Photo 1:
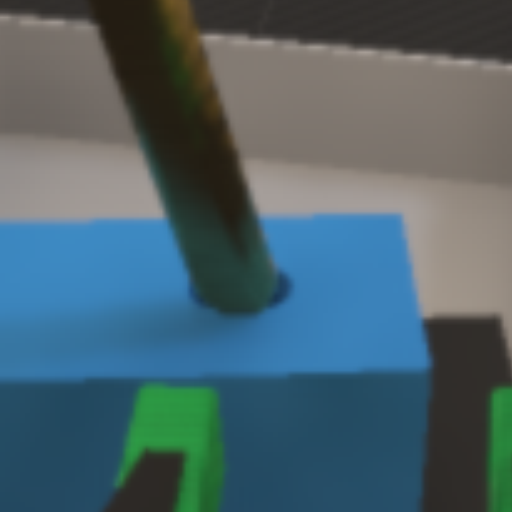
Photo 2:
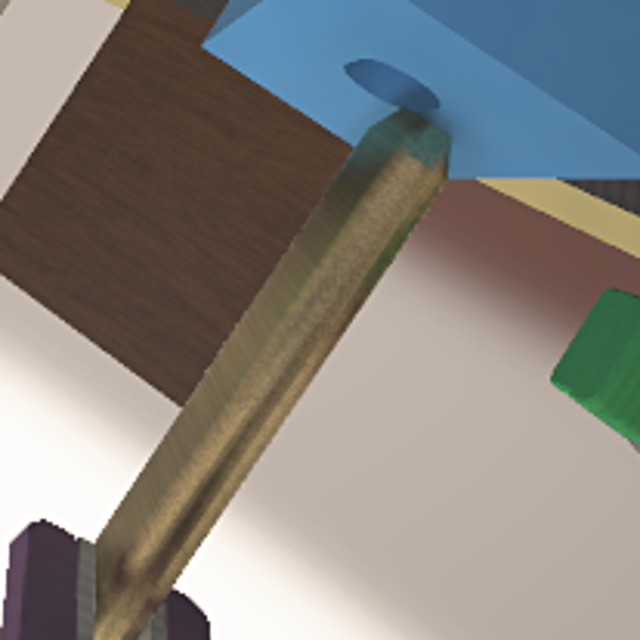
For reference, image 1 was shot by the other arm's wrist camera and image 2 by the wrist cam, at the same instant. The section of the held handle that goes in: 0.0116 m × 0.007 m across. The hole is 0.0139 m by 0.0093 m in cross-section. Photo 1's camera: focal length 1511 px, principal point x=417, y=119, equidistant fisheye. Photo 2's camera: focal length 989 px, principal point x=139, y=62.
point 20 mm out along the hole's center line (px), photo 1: x=237, y=163
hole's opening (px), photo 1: x=240, y=287

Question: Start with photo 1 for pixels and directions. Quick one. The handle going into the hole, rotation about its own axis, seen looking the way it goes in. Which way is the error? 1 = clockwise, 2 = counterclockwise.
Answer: 1

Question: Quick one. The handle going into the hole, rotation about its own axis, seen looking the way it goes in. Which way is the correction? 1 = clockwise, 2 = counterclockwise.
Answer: 2

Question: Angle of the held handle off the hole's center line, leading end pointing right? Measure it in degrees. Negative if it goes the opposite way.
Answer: 14

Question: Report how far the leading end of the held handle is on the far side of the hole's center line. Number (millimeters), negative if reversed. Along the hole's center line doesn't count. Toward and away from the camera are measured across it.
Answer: -5.1
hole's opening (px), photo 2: x=390, y=86
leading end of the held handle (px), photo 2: x=428, y=120
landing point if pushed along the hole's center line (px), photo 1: x=244, y=311
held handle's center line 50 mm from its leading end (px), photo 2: x=169, y=507
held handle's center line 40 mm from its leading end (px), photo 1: x=155, y=52

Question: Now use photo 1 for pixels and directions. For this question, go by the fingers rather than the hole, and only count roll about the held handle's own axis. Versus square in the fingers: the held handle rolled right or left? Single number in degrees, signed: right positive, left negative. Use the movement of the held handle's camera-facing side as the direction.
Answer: -3

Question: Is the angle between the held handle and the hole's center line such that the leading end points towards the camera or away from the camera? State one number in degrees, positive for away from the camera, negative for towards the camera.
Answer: 1
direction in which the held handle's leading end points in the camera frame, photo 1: [0.19, 0.81, 0.56]
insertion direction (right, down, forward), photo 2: [0.53, -0.83, 0.16]
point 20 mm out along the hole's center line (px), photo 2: x=292, y=252
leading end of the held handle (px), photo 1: x=244, y=305
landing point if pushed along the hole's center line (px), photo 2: x=432, y=112

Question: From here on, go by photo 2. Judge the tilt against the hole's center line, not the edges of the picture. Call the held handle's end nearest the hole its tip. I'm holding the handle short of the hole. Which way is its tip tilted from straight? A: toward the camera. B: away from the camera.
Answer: A

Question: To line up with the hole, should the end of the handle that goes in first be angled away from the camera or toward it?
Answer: away

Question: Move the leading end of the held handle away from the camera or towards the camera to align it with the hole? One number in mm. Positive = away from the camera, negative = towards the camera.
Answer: -1.1

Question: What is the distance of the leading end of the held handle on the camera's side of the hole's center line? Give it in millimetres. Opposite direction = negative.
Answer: -1.1
